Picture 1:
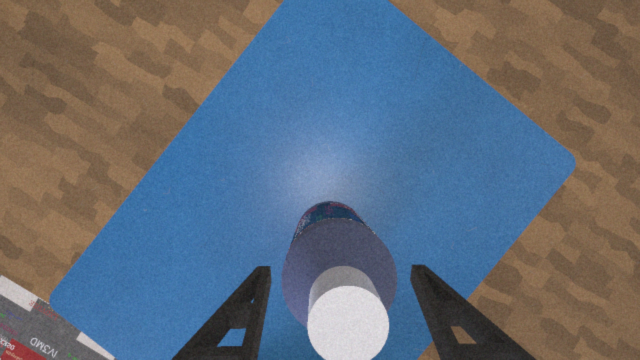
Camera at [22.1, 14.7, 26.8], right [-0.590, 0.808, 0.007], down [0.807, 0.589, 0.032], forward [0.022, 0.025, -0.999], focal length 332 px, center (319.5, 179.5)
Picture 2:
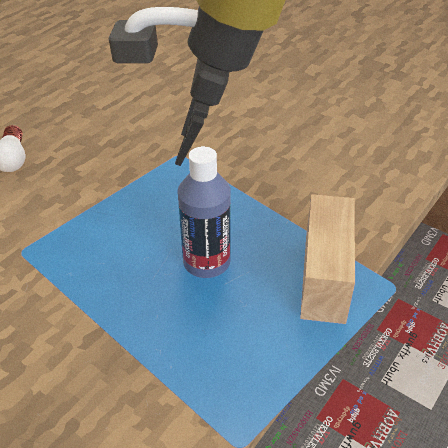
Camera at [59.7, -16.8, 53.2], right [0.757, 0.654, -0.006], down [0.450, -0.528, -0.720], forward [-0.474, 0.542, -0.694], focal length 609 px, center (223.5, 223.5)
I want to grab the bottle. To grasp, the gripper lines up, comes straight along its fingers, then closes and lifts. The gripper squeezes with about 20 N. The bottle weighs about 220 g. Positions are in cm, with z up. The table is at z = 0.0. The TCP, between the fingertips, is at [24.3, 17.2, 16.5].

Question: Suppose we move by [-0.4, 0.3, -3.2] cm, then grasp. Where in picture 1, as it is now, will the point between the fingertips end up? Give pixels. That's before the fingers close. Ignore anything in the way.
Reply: [347, 244]

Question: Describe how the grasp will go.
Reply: It slips out as the fingers close.
